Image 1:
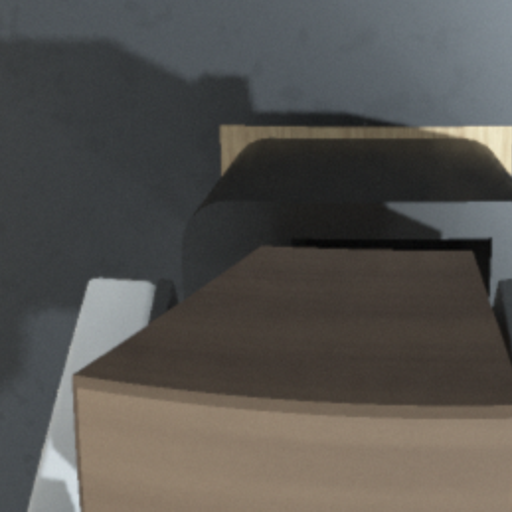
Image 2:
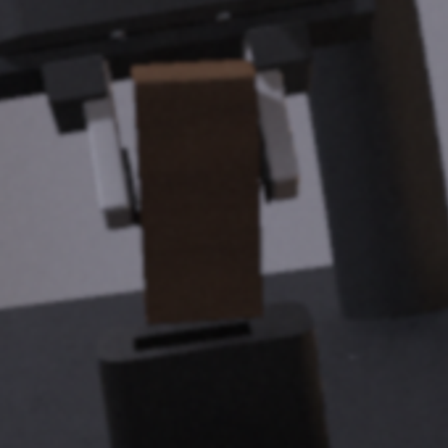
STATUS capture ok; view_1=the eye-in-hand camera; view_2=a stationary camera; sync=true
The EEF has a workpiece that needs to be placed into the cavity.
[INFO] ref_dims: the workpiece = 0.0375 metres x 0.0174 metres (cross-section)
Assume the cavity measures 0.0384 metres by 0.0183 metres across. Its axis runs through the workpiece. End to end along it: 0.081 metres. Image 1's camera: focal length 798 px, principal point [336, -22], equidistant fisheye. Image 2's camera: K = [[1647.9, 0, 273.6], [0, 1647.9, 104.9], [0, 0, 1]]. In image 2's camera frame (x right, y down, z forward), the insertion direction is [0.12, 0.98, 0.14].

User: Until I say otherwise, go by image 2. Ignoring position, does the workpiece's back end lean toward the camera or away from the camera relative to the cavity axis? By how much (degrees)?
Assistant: 10° toward
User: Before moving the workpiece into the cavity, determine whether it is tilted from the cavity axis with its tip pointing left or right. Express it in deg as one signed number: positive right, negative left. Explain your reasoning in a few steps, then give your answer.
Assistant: Tip at [203, 311]
50 mm back along its center line: [197, 165]
If it were straight, that would be at [183, 159]
The difference has a component of 13.2 px right
At about 3.17 px/mm, that's 13.2 / 3.17 = 4.2 mm
Its back end leans asin(4.2 / 50) = 5° that way, so its tip points left
Final answer: -5
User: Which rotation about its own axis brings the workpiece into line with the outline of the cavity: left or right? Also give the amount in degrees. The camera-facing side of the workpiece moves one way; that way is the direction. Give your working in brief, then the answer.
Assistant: Across its tip, its midline runs from [147, 315] to [258, 307]
Matched to the cavity, that would run from [147, 315] to [258, 307]
So it's rolled about 0°
Final answer: 0°
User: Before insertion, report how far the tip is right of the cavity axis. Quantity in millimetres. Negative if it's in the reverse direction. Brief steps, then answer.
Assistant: Tip at [203, 311], cavity at [192, 336]
Gap along the axis ≈ 7.8 mm
Pushed straight in, it lands at [206, 334]
Its miss has a component of 14.0 px right
Scale that way ≈ 3.1 px/mm
Offset = 14.0 / 3.1 = 4.5 mm
Final answer: 4.5
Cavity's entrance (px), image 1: [389, 284]
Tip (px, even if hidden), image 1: [365, 296]
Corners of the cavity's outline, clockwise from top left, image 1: [286, 238], [492, 237], [488, 325], [287, 326]
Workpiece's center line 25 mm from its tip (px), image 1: [351, 331]
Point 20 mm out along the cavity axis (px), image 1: [392, 328]
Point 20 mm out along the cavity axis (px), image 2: [184, 276]
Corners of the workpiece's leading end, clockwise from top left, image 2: [146, 305], [256, 297], [261, 317], [148, 325]
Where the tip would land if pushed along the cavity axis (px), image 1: [365, 280]
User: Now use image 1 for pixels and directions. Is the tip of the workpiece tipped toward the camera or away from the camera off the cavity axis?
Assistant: Away
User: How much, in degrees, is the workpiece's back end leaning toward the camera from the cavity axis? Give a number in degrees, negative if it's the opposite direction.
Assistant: 10
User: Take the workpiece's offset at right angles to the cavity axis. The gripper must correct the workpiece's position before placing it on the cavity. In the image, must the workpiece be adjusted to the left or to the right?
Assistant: To the right
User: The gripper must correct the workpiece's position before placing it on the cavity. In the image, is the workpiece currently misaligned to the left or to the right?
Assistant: To the left
